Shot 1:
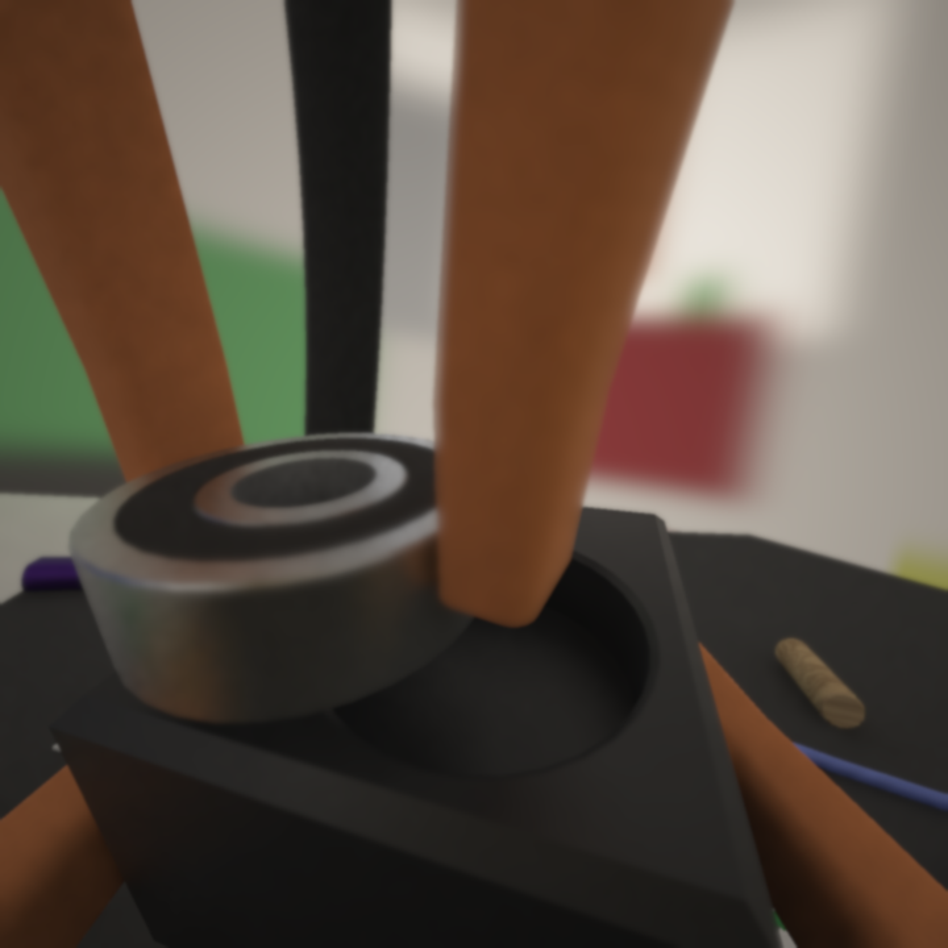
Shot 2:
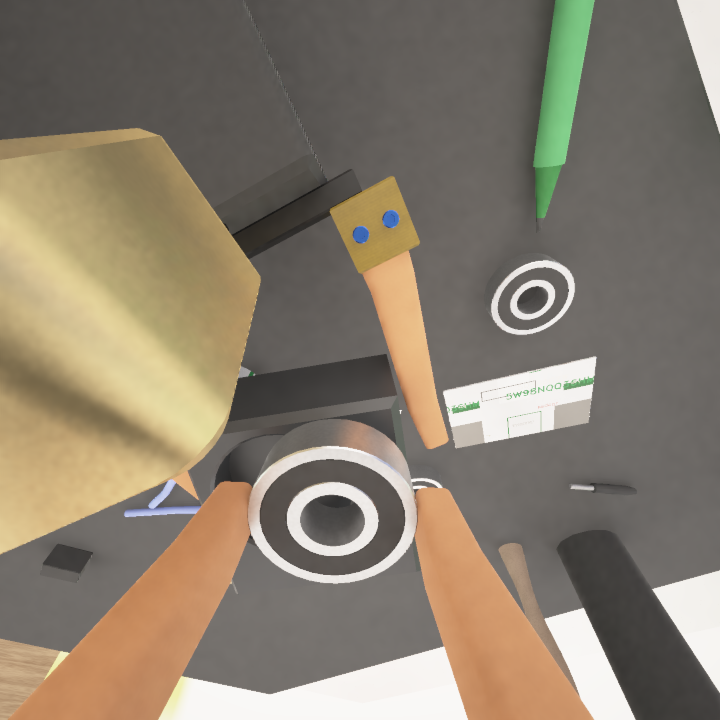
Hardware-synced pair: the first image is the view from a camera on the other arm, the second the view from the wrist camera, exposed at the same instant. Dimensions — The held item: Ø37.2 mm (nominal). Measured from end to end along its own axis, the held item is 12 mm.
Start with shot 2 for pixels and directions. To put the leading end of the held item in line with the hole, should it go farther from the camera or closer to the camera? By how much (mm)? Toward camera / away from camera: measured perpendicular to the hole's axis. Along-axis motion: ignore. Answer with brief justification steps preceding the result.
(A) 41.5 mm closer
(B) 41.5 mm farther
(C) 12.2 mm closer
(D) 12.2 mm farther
Shot 2: leading end at [336, 485], hole at [282, 496]
Shot 1: leading end at [322, 575], hole at [481, 611]
Let g be the gap along the axis, d the offset away from shot 2's camera, and s the offset to the right in shot 2
s ≈ 13.1 mm
In shot 2 it looks -5.7 mm out along the axis: 0.68 g + 0.73 d - 0.07 s = -5.7
In shot 1 it looks -17.9 mm across the axis (right is positive): 0.62 d - 0.79 s = -17.9
Solving: g = 6.0 mm, d = -12.2 mm
Answer: D
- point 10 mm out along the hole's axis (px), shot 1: [481, 538]
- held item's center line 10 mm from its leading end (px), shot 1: [309, 493]
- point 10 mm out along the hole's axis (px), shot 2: [273, 525]
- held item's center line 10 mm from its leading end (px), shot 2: [333, 515]
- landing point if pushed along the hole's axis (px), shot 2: [337, 469]
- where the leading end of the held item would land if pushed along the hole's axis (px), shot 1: [329, 620]
